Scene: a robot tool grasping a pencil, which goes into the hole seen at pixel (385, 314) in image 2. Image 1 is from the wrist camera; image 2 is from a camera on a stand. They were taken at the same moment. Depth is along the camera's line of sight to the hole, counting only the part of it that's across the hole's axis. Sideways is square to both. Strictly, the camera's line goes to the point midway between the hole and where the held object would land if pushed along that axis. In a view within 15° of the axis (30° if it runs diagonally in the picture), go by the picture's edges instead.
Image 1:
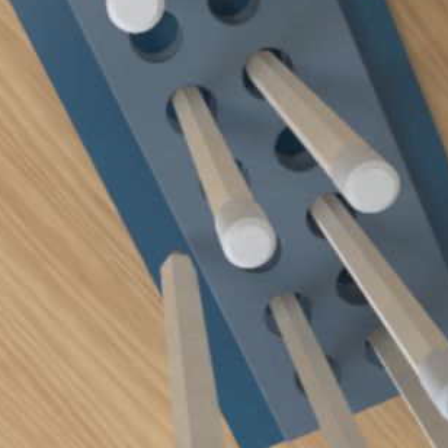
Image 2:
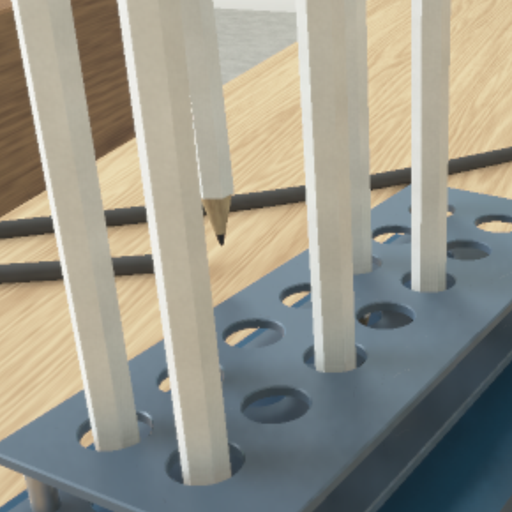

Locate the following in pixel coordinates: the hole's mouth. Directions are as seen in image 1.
[300, 147]

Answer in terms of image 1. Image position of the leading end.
[175, 250]

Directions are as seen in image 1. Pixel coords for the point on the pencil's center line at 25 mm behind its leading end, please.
[180, 290]

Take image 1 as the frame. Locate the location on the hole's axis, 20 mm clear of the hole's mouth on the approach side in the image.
[318, 169]

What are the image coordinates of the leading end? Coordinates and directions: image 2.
[221, 245]

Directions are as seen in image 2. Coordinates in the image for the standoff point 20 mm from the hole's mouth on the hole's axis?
[384, 231]

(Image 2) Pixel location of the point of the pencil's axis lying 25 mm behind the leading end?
[208, 137]

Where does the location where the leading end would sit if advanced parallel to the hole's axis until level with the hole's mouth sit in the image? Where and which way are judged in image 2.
[226, 290]

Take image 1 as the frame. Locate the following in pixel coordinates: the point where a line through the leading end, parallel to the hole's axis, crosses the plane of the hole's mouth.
[172, 235]

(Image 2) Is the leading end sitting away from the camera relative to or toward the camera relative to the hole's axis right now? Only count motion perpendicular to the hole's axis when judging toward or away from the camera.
Away

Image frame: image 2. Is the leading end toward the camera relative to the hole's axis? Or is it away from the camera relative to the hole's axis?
Away

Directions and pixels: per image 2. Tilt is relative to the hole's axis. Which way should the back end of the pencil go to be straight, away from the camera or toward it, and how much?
Toward the camera, 1.6 degrees.

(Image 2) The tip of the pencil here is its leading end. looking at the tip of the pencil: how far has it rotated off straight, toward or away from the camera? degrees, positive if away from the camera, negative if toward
-1.6°
